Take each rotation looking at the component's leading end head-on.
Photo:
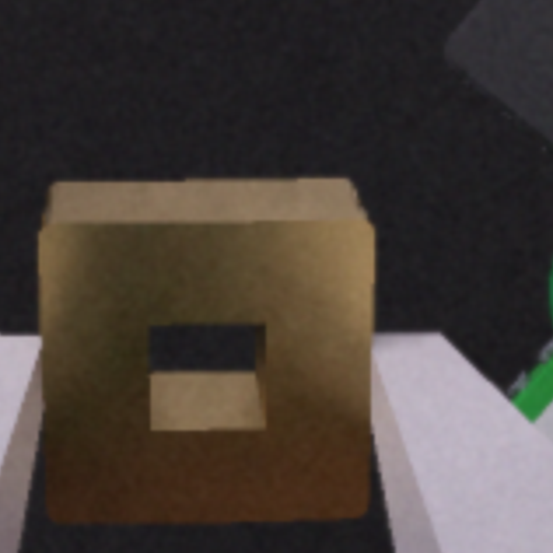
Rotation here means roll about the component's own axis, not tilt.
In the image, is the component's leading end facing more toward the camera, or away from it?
away
